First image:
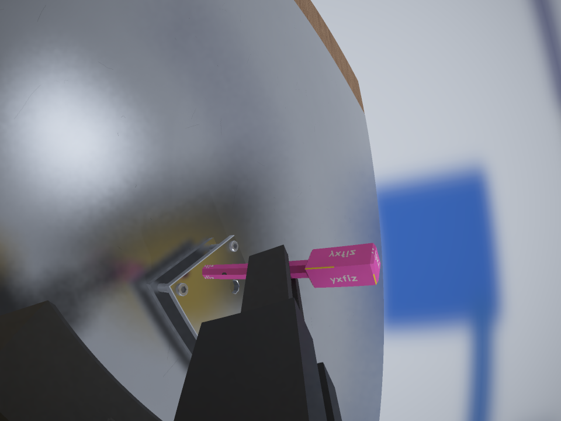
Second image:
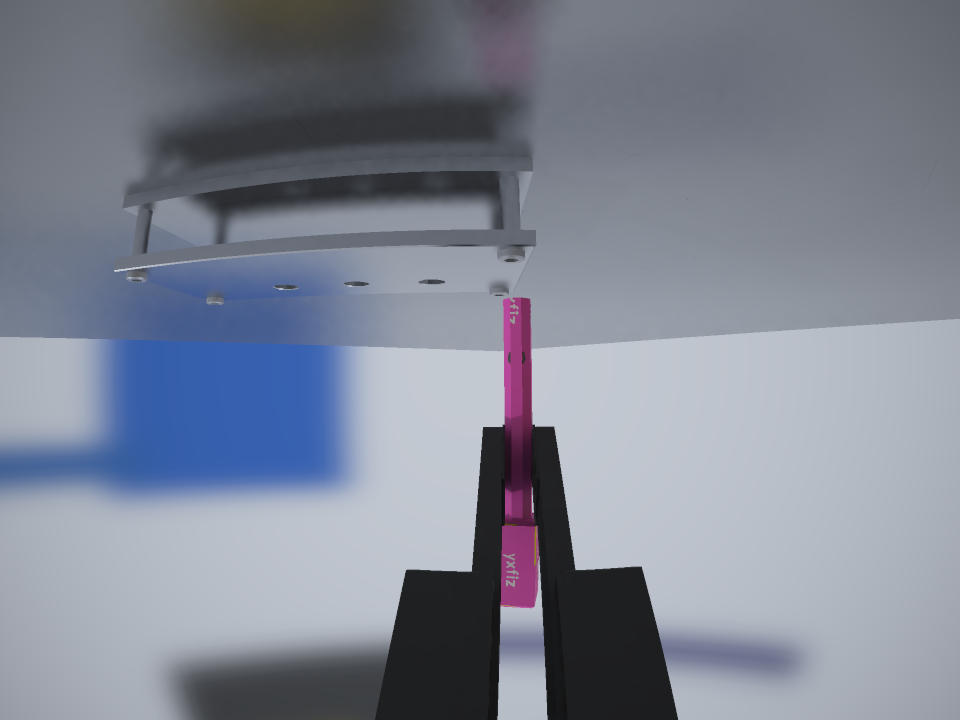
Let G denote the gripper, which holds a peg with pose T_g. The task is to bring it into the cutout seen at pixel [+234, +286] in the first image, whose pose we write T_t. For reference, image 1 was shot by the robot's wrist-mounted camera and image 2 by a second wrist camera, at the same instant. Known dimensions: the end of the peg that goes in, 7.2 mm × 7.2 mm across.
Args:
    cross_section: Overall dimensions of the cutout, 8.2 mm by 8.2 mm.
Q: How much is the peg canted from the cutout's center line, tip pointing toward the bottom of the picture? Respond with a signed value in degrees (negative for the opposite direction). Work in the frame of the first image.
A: 0

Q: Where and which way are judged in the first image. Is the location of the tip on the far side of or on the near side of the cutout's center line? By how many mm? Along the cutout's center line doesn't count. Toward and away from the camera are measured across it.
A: 32.5 mm to the near side

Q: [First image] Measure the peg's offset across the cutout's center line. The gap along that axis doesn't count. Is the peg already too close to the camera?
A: Yes
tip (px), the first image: [207, 271]
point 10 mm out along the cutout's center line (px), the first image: [246, 287]
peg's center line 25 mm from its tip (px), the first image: [243, 271]
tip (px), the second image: [517, 299]
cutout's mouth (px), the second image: [432, 282]
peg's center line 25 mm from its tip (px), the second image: [518, 392]
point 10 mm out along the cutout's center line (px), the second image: [431, 313]
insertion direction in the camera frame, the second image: [-0.01, -1.00, 0.04]
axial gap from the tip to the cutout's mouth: 9.7 mm
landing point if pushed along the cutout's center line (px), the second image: [516, 265]
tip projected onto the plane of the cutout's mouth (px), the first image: [195, 271]

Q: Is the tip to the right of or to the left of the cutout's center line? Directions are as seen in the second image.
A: right

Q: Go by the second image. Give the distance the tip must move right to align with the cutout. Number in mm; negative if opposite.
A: -25.0
